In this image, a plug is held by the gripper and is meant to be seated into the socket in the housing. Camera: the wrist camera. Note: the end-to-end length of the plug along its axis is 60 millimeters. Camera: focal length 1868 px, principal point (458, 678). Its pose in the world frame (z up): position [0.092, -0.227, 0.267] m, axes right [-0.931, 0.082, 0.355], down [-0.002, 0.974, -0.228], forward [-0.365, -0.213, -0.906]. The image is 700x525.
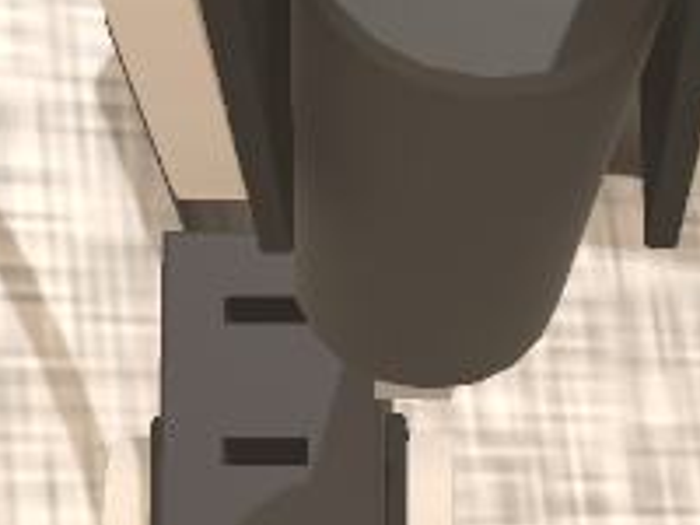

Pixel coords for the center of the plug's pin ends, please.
(411, 319)
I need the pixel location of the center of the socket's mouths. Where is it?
(265, 380)
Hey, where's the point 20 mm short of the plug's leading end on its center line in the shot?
(429, 211)
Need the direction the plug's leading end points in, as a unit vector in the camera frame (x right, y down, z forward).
[-0.09, 0.20, 0.98]
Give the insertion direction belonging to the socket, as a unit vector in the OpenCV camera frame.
[0.01, 0.17, 0.99]
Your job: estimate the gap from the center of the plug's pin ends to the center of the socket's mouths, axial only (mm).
7.4
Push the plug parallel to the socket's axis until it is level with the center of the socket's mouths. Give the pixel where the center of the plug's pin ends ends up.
(414, 350)
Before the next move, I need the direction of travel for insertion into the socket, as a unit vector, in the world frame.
[-0.37, -0.04, -0.93]
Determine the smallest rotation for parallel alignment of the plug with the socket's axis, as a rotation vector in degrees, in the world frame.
[-1, 6, 0]
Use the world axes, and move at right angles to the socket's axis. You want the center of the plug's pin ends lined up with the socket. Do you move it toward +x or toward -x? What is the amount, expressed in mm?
12.1 mm +x
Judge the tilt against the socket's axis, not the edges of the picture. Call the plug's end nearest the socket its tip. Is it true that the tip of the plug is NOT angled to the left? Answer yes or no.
no
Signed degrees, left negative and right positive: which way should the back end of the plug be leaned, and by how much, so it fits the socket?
-5.9°
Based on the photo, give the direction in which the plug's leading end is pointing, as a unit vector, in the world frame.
[-0.27, -0.02, -0.96]
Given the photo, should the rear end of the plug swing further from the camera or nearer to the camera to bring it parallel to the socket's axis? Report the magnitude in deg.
0.4 deg nearer
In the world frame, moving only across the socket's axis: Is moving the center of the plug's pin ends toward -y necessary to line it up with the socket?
No
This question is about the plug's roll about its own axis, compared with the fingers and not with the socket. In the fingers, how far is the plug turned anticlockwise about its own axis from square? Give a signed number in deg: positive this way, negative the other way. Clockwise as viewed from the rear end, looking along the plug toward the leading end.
0.1
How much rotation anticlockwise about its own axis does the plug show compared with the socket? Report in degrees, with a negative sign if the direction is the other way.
0.0
